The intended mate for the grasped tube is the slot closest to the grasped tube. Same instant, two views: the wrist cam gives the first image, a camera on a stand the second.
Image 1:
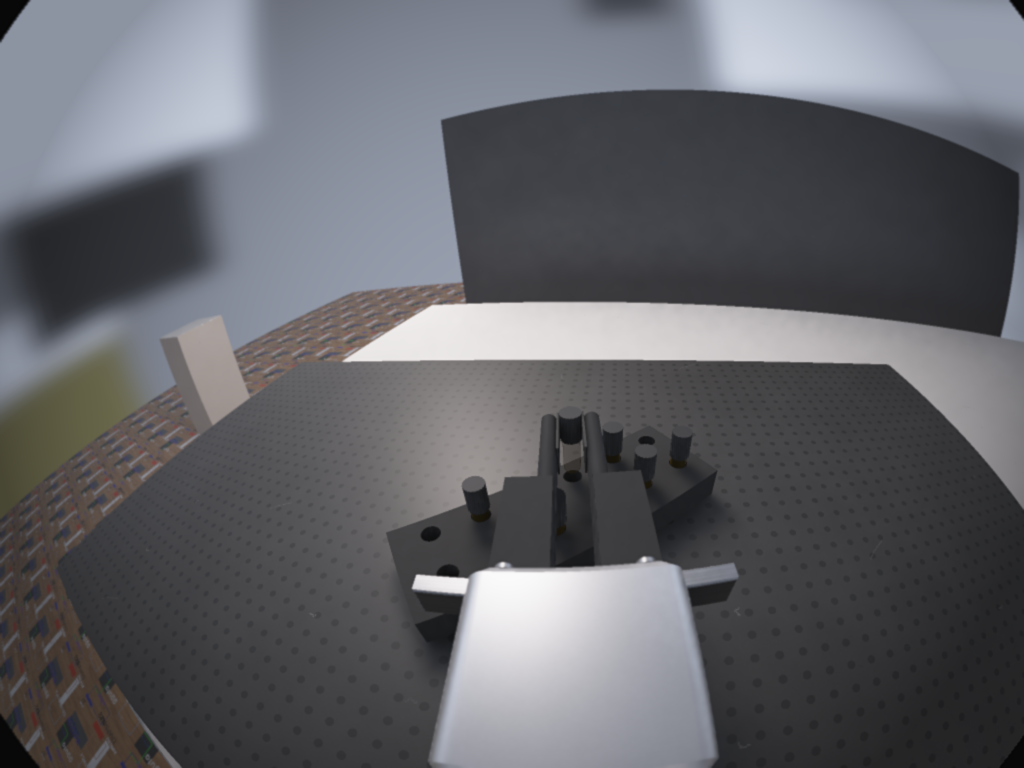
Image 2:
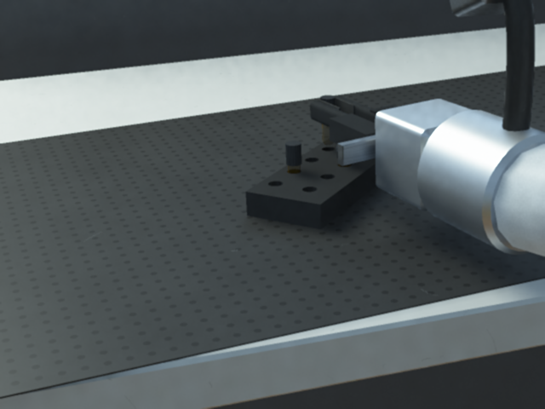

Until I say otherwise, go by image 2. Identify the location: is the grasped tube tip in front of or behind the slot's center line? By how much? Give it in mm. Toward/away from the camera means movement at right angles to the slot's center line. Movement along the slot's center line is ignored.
0.0 mm
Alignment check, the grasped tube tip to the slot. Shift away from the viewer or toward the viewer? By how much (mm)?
0.0 mm
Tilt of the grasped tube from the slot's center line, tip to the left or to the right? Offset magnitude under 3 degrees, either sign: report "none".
none
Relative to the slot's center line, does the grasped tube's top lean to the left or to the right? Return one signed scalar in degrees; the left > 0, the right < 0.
0
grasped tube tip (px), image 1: (572, 471)
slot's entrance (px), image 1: (572, 476)
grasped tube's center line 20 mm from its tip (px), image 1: (571, 438)
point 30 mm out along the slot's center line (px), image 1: (570, 425)
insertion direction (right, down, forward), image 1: [0.11, 0.89, 0.44]
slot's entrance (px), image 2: (328, 149)
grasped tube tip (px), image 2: (328, 145)
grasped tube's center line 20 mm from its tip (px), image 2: (327, 117)
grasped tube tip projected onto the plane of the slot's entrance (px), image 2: (328, 149)
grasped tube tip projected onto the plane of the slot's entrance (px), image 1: (572, 476)
